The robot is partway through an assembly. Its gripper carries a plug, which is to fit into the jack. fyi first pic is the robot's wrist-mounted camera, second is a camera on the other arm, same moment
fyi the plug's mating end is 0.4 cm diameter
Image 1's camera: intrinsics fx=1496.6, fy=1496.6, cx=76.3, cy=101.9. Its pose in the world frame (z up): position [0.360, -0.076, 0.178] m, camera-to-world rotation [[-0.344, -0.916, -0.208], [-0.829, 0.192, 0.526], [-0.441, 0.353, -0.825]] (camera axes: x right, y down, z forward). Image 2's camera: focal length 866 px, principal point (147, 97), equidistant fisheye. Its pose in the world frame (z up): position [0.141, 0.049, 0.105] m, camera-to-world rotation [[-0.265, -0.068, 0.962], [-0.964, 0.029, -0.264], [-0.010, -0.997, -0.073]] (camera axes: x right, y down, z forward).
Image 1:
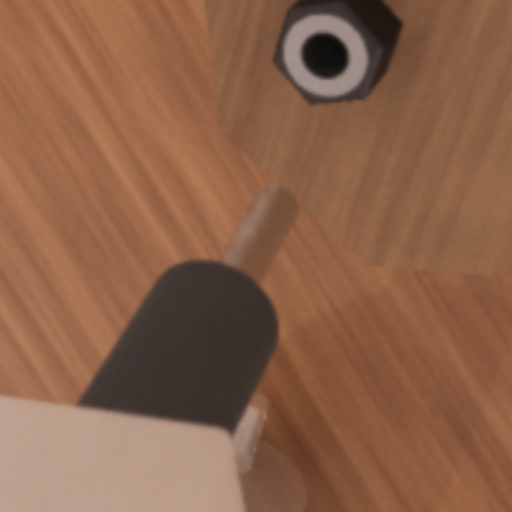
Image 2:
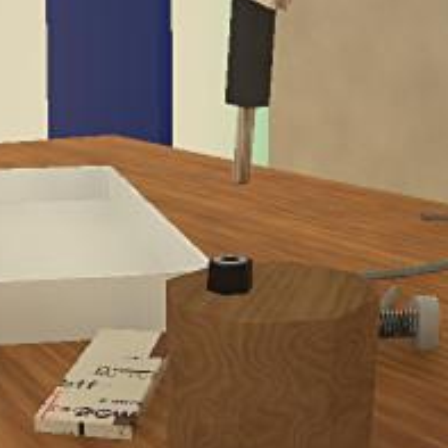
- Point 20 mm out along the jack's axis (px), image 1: (250, 135)
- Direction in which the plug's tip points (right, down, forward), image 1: [0.37, -0.41, 0.83]
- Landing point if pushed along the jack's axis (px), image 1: (346, 118)
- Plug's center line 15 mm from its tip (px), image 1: (224, 297)
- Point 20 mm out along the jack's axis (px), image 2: (230, 176)
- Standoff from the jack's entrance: 19.6 mm
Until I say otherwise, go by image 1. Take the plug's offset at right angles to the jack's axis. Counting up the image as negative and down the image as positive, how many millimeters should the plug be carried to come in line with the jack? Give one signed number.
-5.9 mm
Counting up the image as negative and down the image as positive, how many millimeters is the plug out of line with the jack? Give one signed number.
+5.9 mm
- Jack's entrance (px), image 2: (230, 259)
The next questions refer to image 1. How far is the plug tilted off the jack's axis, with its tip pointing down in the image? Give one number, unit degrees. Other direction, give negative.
-3
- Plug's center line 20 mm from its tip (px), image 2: (247, 95)
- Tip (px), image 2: (241, 182)
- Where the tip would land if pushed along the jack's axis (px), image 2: (240, 266)
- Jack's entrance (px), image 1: (325, 55)
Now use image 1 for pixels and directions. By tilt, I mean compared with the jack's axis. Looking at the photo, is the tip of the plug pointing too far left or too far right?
It's pointing too far left.
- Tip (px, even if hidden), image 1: (277, 203)
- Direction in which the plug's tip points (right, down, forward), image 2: [-0.06, 0.99, 0.13]
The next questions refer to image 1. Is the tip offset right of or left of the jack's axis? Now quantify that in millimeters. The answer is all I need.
2.5 mm right
